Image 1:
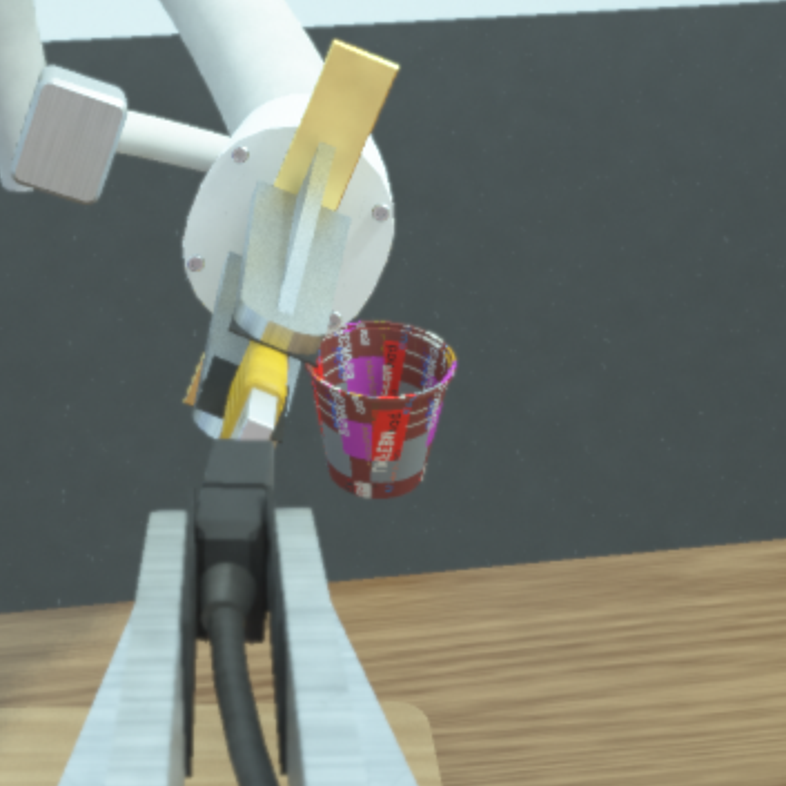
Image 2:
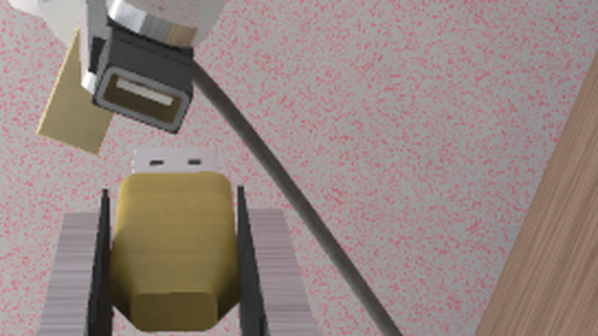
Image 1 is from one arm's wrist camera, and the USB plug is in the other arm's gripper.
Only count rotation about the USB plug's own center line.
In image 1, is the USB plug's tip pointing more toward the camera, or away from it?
toward
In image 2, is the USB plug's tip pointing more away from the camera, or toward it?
away
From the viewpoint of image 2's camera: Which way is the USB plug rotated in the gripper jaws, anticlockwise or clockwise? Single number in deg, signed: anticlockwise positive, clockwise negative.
0
